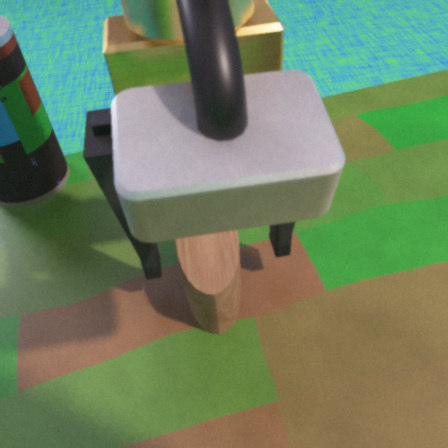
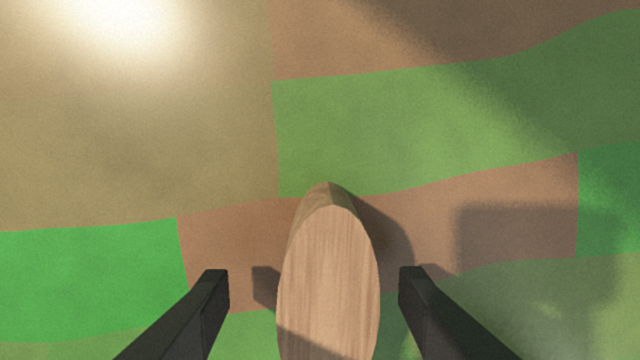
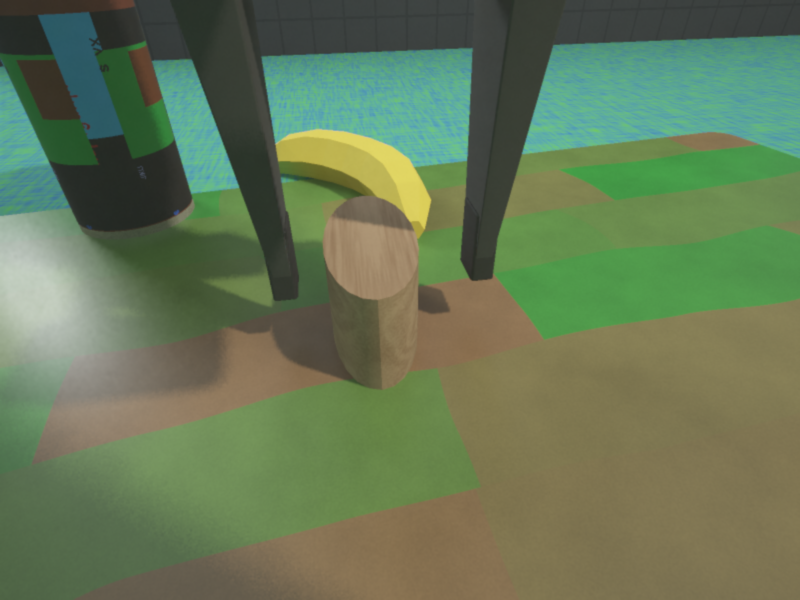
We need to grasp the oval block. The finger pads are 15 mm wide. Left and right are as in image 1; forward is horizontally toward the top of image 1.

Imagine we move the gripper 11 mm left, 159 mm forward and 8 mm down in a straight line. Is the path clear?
No
